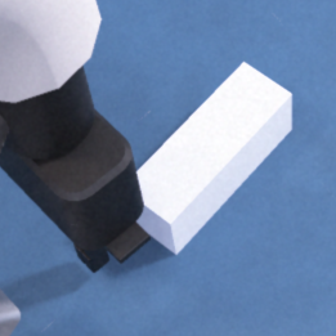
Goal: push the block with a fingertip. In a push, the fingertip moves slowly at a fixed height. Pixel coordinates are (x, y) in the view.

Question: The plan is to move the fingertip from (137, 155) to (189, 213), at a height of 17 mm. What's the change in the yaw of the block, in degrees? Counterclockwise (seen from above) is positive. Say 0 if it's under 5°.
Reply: 33
